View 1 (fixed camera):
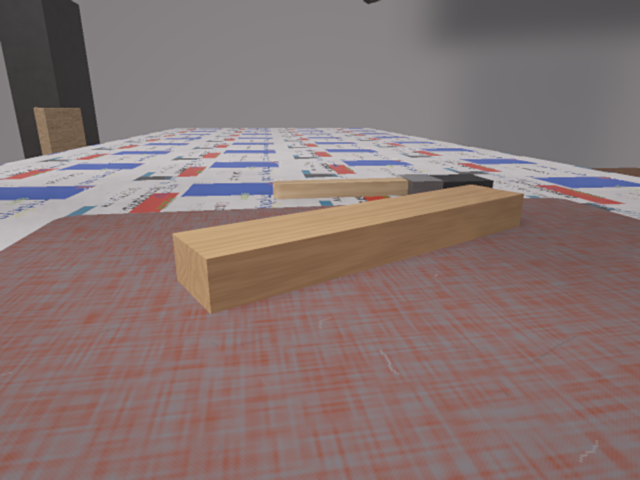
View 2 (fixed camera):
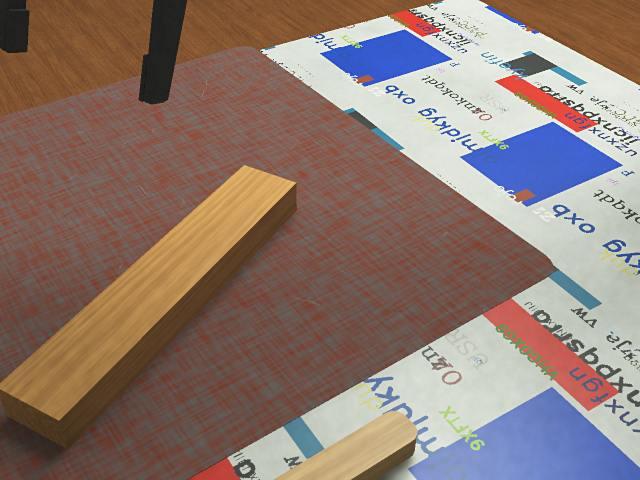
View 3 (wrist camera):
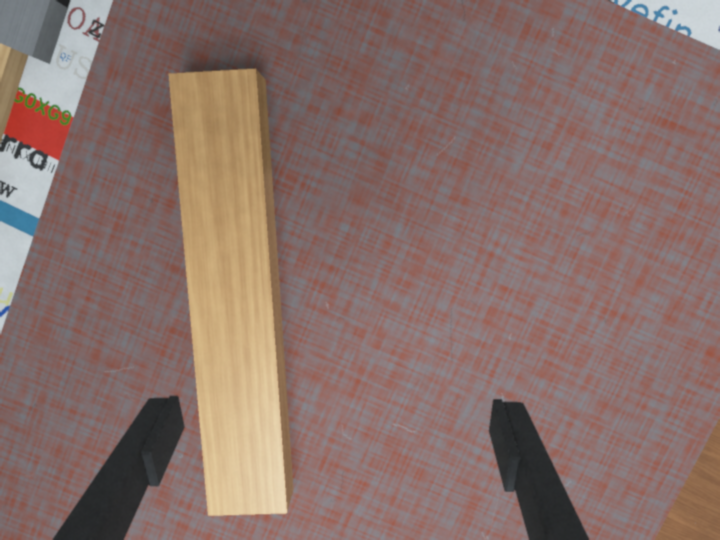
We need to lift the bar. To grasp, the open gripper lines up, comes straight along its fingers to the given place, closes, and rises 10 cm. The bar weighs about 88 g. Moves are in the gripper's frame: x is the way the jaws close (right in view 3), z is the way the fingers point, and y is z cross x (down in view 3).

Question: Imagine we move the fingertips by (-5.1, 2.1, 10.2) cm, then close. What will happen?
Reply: It's held firmly, and lifts cleanly.

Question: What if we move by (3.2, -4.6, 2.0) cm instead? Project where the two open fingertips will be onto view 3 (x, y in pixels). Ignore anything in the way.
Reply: (297, 228) and (616, 230)

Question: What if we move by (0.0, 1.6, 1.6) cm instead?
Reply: (206, 415) and (475, 418)

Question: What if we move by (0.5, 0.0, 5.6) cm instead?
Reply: (244, 306) and (474, 308)

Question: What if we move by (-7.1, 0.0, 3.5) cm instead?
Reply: (4, 336) and (254, 338)
